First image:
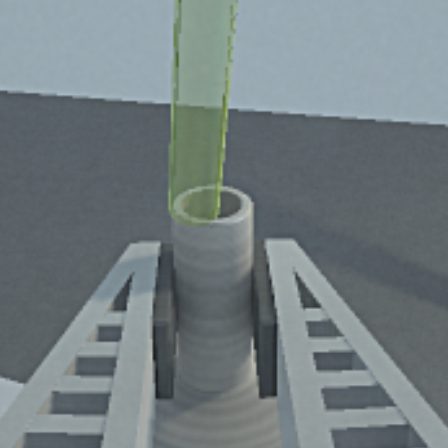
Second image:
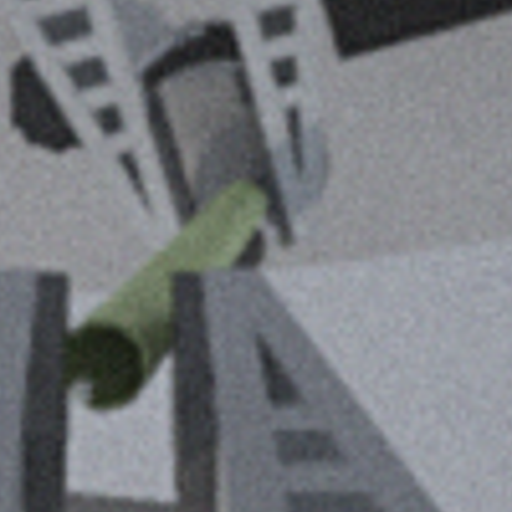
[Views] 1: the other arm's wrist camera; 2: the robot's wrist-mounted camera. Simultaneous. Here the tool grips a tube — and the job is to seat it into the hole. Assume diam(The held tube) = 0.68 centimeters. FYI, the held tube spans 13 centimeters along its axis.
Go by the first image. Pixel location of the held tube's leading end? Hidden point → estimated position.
(193, 208)

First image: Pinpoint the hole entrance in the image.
(211, 203)

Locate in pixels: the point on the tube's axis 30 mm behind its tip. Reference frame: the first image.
(204, 27)

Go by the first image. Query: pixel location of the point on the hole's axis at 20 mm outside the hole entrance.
(209, 74)

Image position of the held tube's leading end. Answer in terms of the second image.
(242, 205)

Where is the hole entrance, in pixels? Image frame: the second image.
(238, 247)

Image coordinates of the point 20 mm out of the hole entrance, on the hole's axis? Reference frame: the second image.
(247, 302)

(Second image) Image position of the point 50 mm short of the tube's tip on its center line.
(209, 243)

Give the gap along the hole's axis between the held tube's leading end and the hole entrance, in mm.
4 mm

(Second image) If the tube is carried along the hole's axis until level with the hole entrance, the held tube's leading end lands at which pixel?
(240, 195)

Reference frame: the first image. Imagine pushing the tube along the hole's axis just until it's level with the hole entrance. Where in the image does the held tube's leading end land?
(194, 232)

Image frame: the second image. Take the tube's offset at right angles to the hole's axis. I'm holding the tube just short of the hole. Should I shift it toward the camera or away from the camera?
I should shift it away from the camera.

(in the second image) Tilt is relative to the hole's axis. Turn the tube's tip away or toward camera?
toward

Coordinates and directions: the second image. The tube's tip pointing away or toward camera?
away

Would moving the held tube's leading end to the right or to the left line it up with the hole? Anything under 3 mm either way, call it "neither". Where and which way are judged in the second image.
neither

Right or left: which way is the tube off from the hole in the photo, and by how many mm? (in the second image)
Right, 2 mm

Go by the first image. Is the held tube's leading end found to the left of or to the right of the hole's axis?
left

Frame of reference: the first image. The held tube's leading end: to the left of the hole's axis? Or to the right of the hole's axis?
left
